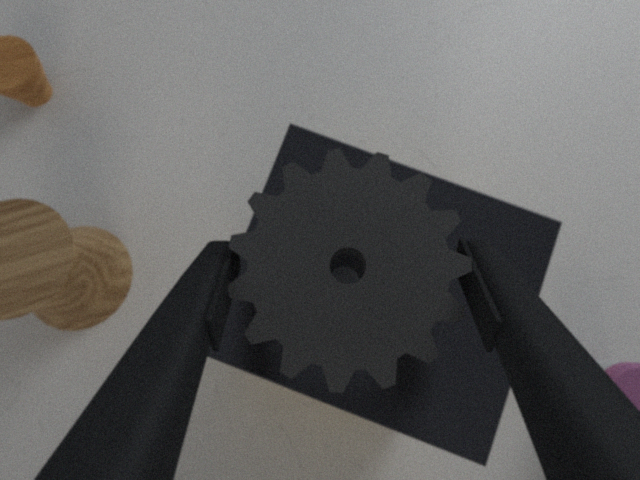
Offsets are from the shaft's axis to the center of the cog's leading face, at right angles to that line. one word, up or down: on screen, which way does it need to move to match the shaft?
down

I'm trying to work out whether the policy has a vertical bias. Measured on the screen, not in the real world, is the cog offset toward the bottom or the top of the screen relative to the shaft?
Top

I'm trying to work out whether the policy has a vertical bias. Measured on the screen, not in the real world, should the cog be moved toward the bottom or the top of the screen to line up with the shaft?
Bottom
